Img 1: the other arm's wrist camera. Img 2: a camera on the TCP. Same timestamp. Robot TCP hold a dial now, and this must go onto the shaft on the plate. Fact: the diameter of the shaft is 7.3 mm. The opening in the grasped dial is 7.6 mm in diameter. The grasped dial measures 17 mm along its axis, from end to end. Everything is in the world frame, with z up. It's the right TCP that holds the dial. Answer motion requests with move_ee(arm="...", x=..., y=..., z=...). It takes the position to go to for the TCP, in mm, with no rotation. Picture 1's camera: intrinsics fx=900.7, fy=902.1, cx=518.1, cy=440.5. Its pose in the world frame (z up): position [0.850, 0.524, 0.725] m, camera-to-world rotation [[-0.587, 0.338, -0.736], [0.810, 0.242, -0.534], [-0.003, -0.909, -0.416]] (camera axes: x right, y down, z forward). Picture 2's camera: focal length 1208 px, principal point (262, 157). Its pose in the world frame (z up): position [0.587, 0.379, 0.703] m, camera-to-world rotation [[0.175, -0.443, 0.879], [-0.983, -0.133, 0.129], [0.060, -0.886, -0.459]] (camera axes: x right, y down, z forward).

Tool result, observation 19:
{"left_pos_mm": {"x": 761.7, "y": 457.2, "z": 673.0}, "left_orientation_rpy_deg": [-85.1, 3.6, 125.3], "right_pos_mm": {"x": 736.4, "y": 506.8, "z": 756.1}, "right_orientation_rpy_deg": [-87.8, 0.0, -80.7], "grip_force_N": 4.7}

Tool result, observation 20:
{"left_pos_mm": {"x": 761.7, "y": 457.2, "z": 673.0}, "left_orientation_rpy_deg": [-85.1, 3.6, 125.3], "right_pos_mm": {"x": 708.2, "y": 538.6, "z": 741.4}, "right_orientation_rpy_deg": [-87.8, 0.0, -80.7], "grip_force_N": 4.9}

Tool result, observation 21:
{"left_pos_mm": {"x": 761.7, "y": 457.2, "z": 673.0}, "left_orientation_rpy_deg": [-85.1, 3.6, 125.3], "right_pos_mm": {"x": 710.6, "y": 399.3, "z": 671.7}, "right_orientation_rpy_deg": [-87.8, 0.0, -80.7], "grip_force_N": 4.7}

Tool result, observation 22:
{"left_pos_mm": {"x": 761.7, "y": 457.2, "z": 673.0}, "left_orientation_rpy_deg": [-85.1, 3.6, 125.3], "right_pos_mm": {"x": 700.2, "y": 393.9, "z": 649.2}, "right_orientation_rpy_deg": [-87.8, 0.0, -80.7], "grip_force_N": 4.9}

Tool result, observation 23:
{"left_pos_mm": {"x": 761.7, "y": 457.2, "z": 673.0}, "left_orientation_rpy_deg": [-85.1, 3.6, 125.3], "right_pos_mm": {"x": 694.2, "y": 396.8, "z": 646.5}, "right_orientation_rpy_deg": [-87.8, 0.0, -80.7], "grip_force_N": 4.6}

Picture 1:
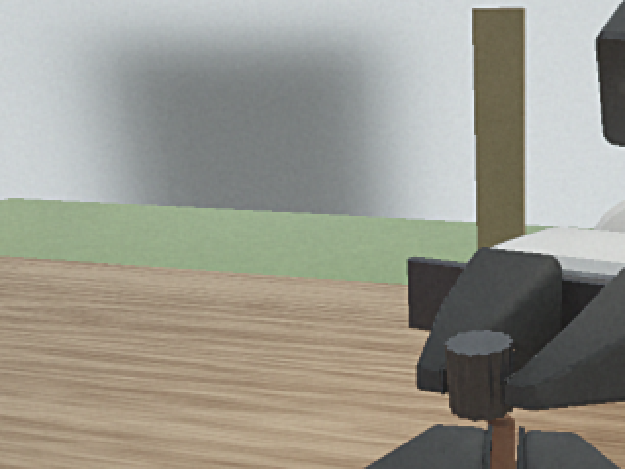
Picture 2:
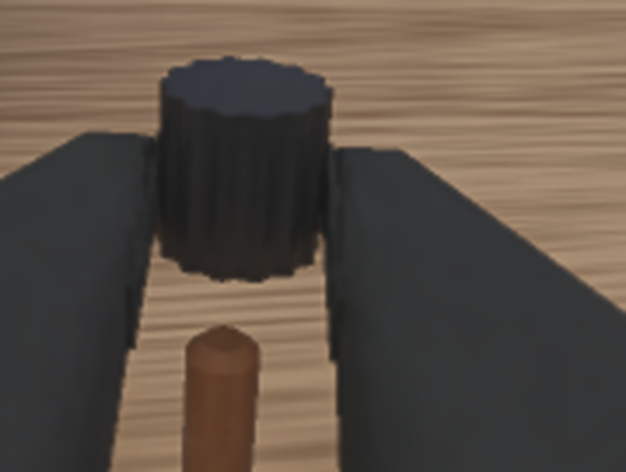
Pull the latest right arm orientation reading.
[-87.8, 0.0, -80.7]
